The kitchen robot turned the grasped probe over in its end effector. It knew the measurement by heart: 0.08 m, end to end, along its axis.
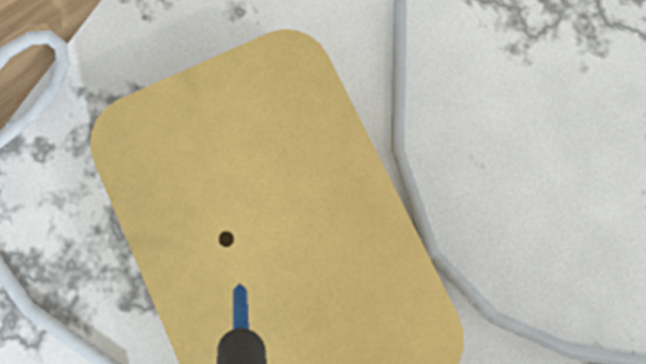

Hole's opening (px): (226, 239)
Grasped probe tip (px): (239, 284)
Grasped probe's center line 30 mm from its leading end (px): (241, 352)
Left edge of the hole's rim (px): (218, 238)

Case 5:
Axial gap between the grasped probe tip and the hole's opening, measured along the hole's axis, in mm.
Hard to tell when looking along the axis: probably 10 to 34 mm. A look from the side would settle it.
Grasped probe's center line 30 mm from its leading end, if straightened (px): (257, 288)
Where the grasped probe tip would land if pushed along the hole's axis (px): (230, 281)

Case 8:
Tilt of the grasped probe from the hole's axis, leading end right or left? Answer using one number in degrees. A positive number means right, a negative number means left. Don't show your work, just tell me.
5

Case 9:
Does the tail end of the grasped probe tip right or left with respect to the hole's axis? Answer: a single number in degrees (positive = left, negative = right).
5

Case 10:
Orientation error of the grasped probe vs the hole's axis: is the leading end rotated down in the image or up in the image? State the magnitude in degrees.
Up, 20°

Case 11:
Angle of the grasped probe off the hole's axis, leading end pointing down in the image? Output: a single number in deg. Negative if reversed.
-20

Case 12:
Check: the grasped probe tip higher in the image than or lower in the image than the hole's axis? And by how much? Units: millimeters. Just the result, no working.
Lower, 8.9 mm
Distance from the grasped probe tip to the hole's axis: 8.9 mm
